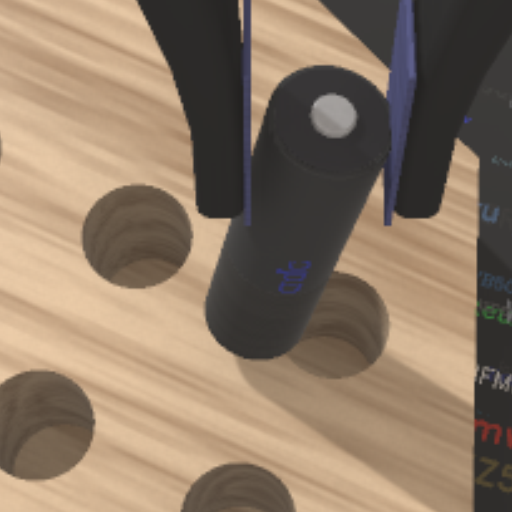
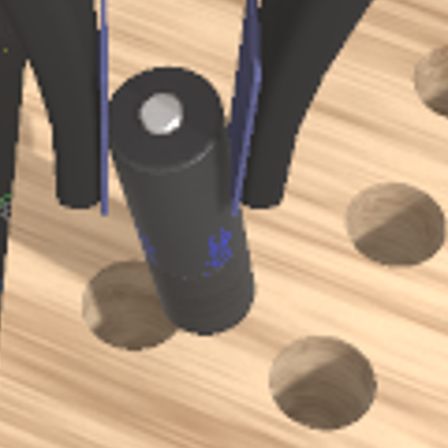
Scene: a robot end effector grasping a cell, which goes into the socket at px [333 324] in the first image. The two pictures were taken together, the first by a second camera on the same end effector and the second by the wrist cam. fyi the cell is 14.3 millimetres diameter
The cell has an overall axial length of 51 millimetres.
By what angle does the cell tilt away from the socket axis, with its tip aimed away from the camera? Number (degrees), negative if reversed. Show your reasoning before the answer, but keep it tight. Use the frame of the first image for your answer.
If it were straight, the cell would be seen about 19° from end-on
It's seen about 27° from end-on
Its back end leans 27 - 19 = 8° farther from the camera, so its tip points closer to the camera
So: -8
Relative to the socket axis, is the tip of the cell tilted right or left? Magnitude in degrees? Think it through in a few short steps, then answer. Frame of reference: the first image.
Tip at (255, 313)
50 mm back along its center line: (332, 119)
If it were straight, that would be at (254, 163)
The difference has a component of 73.8 px right
At about 9.31 px/mm, that's 73.8 / 9.31 = 7.9 mm
Its back end leans asin(7.9 / 50) = 9° that way, so its tip points left
So: 9° left
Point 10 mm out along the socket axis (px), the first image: (336, 301)
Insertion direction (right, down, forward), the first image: [0.00, 0.24, 0.97]
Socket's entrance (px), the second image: (133, 304)
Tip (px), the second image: (207, 292)
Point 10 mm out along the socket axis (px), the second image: (134, 269)
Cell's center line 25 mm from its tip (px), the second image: (187, 215)
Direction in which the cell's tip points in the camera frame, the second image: [0.17, 0.33, 0.93]
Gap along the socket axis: 4.0 mm
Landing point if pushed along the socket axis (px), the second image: (206, 305)
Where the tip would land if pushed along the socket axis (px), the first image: (255, 323)
